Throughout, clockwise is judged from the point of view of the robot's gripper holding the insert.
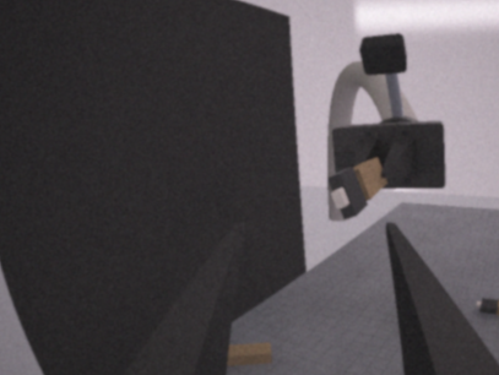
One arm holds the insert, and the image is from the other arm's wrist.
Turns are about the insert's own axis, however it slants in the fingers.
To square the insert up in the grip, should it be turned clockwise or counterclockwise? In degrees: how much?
Counterclockwise, 19°
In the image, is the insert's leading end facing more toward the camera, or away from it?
Toward
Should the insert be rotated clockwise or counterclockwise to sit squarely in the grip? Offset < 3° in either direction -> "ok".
Counterclockwise
